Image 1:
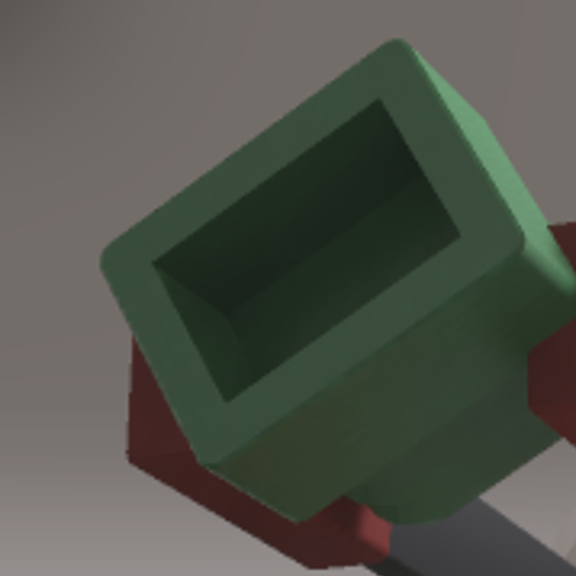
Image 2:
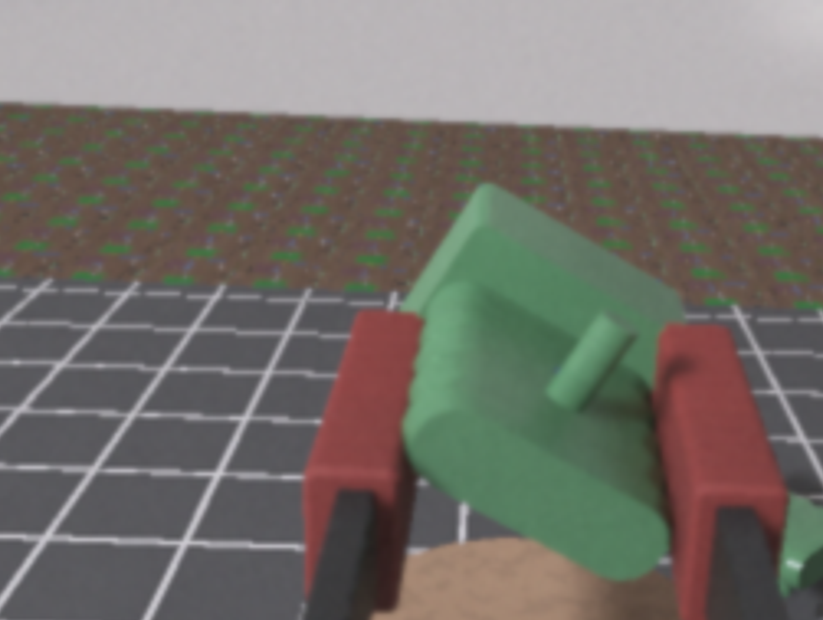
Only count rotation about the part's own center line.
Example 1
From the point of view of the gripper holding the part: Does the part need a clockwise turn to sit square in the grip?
no

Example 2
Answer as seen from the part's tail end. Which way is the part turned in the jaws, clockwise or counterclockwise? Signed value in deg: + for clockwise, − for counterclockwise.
29.3

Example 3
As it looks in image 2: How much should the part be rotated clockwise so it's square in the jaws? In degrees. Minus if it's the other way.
-29.3

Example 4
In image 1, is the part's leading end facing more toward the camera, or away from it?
toward
